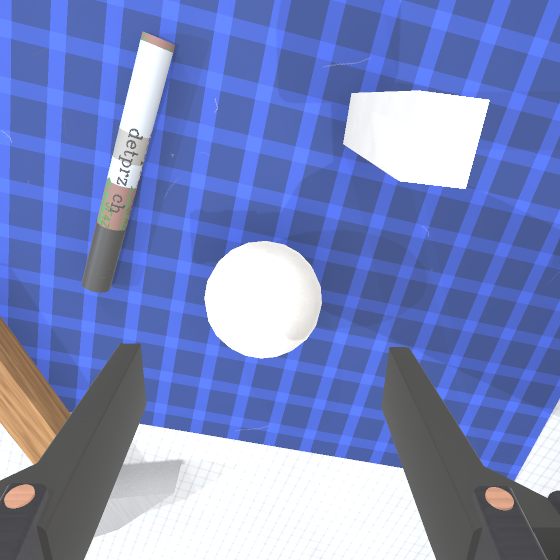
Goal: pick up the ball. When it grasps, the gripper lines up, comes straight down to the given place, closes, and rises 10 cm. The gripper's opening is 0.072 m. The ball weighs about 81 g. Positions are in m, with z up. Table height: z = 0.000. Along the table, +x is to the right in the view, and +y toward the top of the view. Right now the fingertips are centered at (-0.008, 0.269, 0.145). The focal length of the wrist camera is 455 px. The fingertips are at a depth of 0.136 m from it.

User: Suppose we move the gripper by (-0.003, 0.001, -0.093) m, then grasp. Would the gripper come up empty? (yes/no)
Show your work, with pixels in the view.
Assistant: Open fingertips: (187, 265) and (334, 268)
Their height above the table: 0.052 m
Way in: clear.
The fingers overlap it by 0.007 m from their tips.
They meet a corner or a slope.
That's too steep for friction to hold.
Answer: yes

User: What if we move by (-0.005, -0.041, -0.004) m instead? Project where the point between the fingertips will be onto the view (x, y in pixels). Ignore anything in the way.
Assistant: (253, 474)

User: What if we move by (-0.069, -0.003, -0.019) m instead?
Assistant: (60, 355)

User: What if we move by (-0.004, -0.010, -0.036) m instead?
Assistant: (256, 345)
